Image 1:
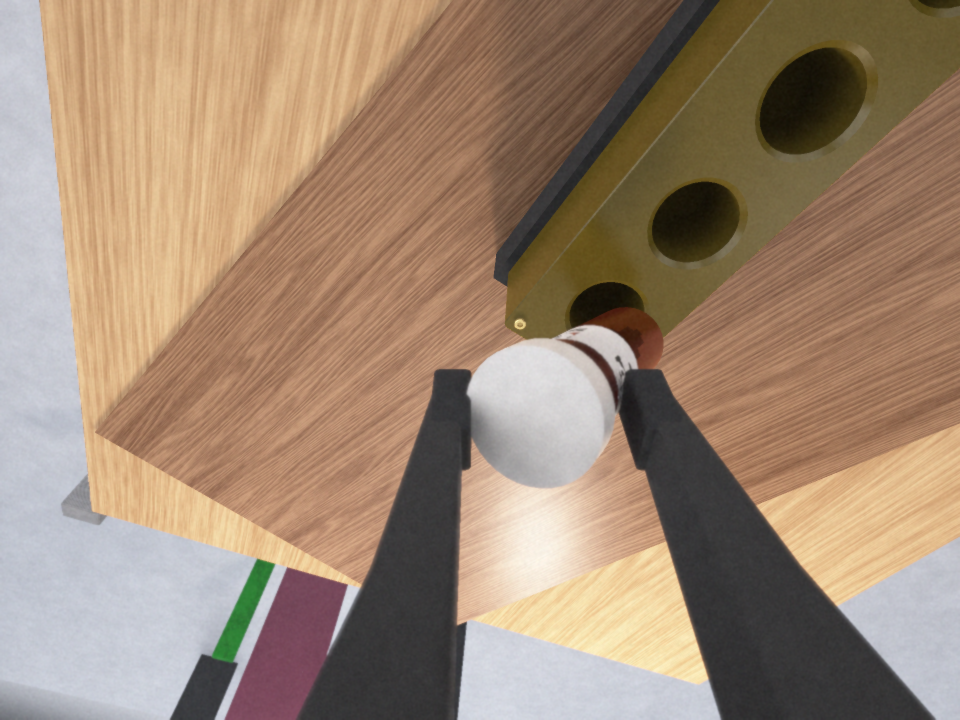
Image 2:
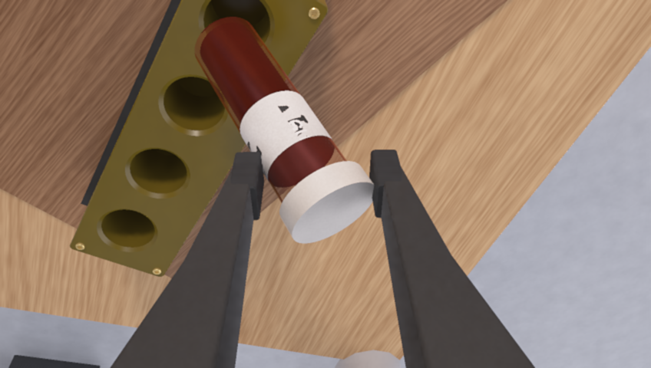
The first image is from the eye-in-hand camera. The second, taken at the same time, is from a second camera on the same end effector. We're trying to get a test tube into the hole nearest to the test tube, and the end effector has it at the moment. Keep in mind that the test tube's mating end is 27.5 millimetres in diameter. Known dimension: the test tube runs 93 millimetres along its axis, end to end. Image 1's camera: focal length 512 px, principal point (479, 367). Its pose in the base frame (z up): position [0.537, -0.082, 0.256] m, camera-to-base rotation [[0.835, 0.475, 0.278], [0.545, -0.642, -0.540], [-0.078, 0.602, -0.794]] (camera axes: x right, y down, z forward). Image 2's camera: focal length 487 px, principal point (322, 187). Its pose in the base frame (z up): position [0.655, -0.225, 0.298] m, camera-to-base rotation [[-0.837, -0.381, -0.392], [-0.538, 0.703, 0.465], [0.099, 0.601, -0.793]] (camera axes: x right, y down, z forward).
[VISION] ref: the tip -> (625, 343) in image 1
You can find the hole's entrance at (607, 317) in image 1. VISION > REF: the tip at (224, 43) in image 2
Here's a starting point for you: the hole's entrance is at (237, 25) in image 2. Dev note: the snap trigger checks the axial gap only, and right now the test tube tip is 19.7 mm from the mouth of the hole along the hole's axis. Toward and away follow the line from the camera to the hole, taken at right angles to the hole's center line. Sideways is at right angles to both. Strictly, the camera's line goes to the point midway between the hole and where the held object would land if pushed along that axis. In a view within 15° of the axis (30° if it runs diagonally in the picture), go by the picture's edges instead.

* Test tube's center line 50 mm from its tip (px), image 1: (586, 374)
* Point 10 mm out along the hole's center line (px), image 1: (610, 330)
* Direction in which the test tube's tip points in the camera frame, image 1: [0.47, -0.22, 0.85]
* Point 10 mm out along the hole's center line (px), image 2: (236, 33)
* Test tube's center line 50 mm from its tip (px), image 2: (278, 126)
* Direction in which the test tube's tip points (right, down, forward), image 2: [-0.49, -0.75, 0.44]
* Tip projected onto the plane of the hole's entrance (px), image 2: (227, 27)
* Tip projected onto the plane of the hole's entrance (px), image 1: (618, 316)
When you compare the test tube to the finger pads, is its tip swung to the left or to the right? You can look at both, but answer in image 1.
Right
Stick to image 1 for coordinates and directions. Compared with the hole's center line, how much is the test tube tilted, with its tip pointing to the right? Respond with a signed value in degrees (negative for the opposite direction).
15
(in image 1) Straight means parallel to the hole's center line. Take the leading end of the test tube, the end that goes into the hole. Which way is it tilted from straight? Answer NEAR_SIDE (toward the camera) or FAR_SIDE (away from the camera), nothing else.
FAR_SIDE
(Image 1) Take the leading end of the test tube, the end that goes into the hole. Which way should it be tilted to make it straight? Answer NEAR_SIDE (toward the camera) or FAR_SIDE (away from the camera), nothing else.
NEAR_SIDE
